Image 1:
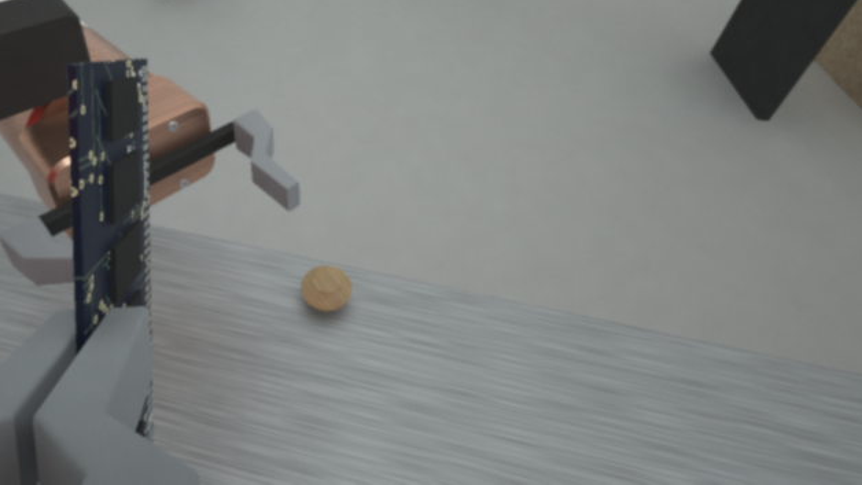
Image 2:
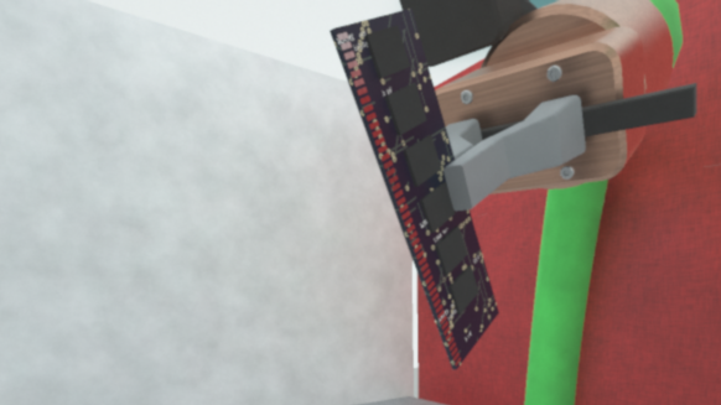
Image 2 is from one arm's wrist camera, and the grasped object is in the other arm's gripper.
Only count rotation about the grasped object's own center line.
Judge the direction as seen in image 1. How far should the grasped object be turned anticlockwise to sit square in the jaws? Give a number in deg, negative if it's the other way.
3
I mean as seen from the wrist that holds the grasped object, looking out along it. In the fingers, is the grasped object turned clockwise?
Yes
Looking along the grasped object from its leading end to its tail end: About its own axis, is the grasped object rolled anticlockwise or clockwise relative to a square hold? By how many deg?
3° anticlockwise
